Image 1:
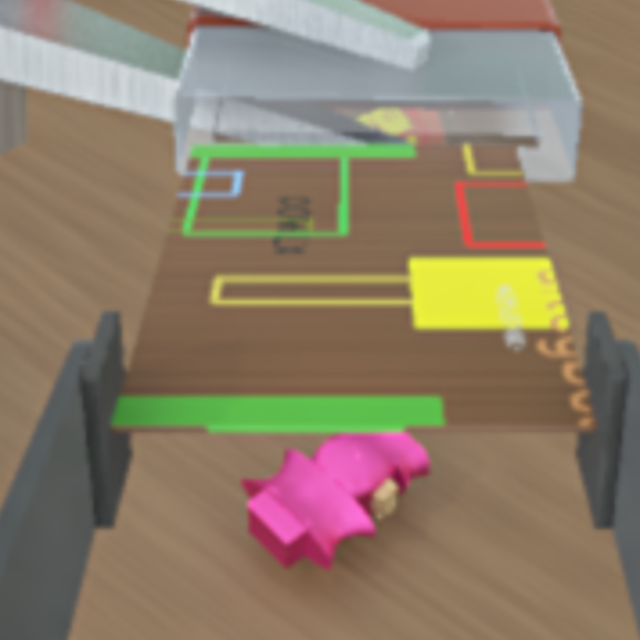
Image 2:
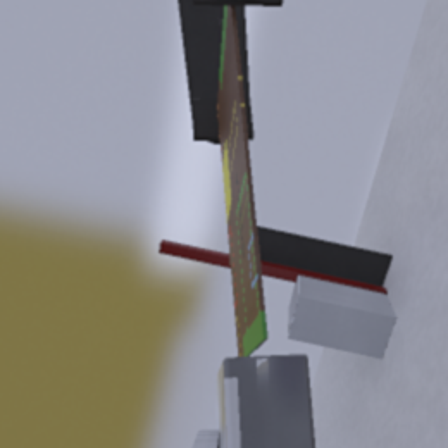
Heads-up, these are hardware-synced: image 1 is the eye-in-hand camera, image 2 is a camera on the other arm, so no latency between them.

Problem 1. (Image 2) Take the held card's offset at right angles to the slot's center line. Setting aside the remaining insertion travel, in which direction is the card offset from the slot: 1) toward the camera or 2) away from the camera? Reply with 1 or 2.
1
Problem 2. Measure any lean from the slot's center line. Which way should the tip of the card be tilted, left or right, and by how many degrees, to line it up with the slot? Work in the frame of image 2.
Left, 2 degrees
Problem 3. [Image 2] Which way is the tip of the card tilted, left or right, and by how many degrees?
Right, 2 degrees
